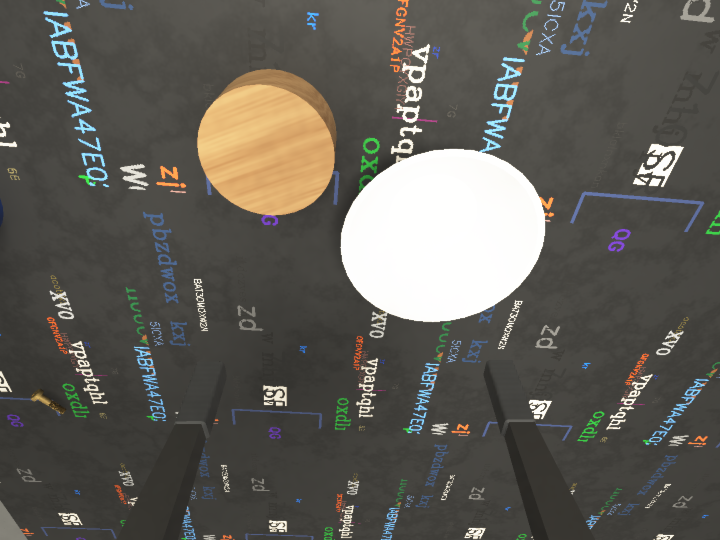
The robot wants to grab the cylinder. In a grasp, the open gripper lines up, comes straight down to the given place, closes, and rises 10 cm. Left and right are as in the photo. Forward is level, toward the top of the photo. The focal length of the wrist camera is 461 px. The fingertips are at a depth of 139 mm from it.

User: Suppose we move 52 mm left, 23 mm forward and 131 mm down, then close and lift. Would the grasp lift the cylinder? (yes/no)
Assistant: no

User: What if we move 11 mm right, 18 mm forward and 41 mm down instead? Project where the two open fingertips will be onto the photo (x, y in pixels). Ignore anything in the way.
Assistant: [275, 243] and [497, 243]

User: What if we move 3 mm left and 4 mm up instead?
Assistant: [214, 378] and [478, 377]

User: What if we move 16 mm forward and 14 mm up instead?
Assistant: [203, 365] and [506, 364]

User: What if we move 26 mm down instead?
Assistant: [242, 312] and [467, 311]

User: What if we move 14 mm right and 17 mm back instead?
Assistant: [277, 405] and [517, 403]

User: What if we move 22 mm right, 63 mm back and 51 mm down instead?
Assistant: [319, 379] and [484, 378]

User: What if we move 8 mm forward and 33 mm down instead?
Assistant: [243, 282] and [466, 282]
